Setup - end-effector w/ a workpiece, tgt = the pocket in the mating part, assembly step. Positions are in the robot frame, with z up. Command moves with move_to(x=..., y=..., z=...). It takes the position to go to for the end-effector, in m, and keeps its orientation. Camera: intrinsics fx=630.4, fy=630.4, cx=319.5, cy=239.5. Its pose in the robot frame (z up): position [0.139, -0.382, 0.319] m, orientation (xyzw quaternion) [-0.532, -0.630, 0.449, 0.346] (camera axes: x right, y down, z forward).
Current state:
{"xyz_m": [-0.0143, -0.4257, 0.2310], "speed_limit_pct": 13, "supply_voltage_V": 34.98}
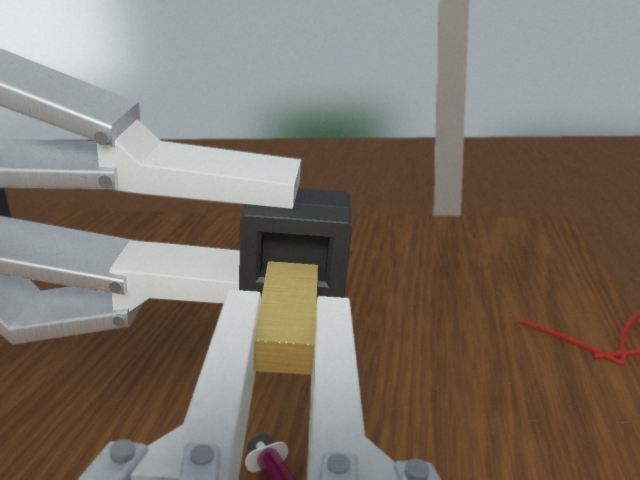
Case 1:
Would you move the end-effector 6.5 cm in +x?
move_to(x=0.0507, y=-0.4257, z=0.2310)
